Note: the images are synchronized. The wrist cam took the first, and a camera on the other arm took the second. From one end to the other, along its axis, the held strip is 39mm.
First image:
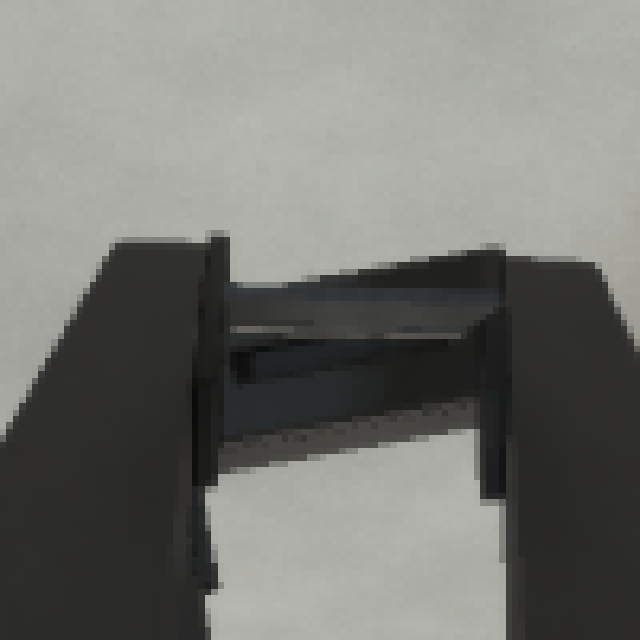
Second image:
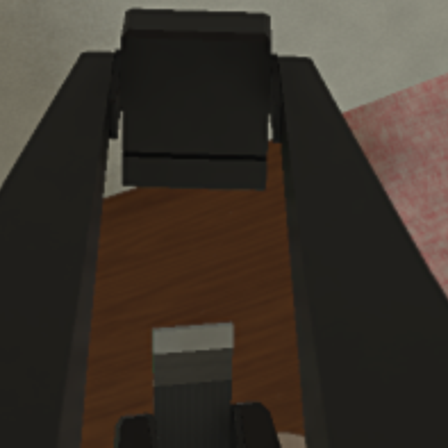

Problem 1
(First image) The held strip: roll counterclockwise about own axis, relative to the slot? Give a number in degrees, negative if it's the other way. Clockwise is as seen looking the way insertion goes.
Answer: -12
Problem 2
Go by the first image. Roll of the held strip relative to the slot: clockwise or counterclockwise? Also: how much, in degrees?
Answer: Clockwise, 12 degrees
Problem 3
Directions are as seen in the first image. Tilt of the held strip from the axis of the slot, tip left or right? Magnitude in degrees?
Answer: Left, 1 degree
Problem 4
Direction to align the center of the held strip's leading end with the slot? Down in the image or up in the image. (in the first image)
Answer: Up
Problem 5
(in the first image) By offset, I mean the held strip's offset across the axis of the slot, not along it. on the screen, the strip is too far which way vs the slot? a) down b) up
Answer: a
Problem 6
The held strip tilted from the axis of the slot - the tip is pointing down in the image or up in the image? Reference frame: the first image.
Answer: Up
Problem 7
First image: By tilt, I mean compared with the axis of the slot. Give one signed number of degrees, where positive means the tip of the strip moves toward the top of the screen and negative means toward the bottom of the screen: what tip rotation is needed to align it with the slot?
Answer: -4
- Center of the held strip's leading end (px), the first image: [346, 327]
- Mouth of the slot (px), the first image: [339, 347]
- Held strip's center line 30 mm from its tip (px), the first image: [358, 303]
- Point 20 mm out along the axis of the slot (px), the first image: [340, 308]
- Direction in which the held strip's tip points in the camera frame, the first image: [-0.16, 0.23, 0.96]
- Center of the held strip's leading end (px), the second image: [192, 327]
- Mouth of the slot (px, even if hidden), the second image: [194, 174]
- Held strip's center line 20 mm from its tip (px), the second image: [192, 432]
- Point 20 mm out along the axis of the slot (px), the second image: [193, 289]
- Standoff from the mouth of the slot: 25.9 mm
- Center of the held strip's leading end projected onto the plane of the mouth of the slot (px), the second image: [194, 180]
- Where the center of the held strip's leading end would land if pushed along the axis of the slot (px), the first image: [345, 375]
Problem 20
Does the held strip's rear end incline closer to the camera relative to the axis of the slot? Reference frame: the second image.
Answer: Yes
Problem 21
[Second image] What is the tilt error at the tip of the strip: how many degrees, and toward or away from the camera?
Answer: 5° away from the camera
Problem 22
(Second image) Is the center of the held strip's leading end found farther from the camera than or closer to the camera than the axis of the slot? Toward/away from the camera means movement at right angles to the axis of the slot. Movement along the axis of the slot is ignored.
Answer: Closer
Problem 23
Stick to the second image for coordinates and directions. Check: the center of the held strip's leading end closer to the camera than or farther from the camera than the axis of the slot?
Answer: Closer
